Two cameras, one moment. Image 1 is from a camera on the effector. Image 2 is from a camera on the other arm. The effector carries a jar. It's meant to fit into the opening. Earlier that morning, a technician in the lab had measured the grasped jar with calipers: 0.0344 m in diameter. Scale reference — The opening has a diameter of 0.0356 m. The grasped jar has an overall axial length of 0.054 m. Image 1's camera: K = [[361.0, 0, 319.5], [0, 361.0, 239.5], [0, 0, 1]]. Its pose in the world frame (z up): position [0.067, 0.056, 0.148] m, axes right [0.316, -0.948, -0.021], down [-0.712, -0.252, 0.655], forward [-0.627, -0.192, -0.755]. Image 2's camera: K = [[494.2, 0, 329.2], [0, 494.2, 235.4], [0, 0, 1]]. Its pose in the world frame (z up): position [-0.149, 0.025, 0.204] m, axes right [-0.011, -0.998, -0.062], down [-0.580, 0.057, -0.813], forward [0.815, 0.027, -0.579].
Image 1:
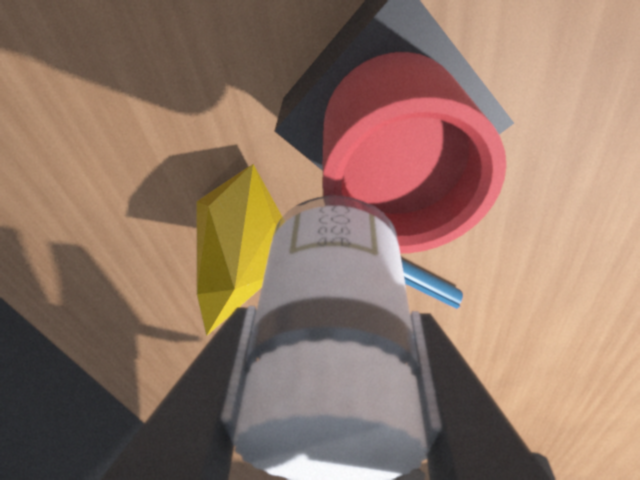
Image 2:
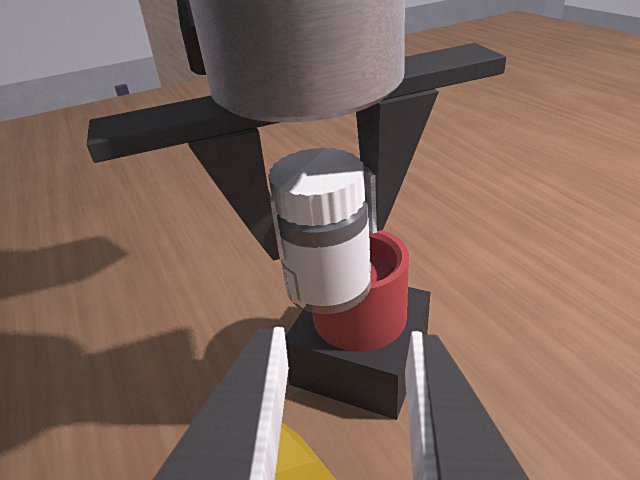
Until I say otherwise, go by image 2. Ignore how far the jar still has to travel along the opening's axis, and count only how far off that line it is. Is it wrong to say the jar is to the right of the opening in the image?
Yes

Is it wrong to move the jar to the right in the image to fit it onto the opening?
No

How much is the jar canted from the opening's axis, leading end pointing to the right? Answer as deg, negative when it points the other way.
+1

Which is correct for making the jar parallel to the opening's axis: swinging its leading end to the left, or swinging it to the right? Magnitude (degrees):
Left, 1°

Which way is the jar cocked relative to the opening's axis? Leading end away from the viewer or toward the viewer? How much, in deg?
Away, 1°

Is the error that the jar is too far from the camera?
No

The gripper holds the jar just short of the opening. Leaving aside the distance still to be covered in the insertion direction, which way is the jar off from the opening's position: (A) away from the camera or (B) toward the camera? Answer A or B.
B
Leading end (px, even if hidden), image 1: (334,241)
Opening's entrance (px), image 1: (411,188)
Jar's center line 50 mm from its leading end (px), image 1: (329,427)
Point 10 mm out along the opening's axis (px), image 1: (418,211)
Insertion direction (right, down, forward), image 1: [0.02, -0.66, 0.76]
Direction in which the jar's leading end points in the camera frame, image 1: [0.05, -0.67, 0.74]
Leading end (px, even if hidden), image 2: (328,286)
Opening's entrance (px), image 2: (357,255)
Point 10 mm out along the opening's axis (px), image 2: (356,237)
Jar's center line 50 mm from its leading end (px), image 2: (317,180)
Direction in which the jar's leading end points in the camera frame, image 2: [0.08, 0.80, 0.60]
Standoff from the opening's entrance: 2 mm
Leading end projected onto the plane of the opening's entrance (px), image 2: (329,290)
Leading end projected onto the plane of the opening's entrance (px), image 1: (334,237)

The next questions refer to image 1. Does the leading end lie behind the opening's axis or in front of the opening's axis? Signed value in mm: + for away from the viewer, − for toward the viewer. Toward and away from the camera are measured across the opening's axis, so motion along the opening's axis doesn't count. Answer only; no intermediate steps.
+13

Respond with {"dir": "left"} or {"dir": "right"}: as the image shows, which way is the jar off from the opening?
{"dir": "left"}

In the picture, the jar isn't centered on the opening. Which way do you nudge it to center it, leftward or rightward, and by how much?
Rightward, 22 mm
